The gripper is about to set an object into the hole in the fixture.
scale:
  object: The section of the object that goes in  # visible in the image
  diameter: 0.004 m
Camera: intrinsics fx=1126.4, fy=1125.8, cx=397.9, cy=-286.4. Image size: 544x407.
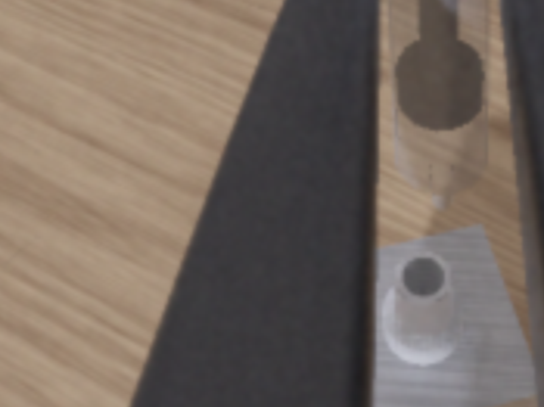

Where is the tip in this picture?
(442, 202)
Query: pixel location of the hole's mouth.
(423, 276)
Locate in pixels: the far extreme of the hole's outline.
(424, 257)
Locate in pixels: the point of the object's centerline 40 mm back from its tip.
(438, 27)
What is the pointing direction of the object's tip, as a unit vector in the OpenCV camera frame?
[0.03, 0.87, 0.49]
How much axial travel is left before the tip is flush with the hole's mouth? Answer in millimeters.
13.3 mm
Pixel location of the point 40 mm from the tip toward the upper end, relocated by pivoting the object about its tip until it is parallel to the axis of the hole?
(447, 27)
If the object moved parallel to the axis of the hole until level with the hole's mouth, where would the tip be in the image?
(440, 252)
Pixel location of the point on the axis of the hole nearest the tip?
(424, 225)
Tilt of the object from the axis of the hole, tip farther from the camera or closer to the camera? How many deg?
0°
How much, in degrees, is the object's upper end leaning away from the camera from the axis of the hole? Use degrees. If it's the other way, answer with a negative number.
0
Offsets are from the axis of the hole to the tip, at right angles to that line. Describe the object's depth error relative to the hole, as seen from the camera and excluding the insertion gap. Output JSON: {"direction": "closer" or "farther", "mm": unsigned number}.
{"direction": "farther", "mm": 4.7}
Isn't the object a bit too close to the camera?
No
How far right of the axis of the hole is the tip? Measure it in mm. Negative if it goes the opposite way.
2.9
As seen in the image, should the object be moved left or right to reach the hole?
Left
